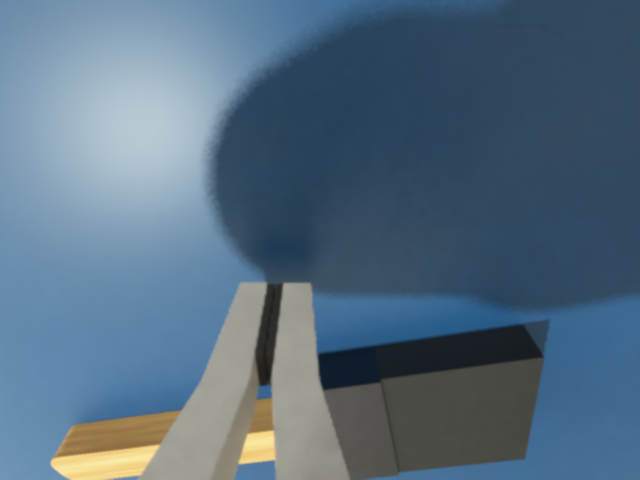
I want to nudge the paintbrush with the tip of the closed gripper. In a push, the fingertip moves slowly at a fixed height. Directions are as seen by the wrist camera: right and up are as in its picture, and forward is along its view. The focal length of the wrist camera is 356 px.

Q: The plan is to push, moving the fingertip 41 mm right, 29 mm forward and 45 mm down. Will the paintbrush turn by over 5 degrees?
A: Yes.
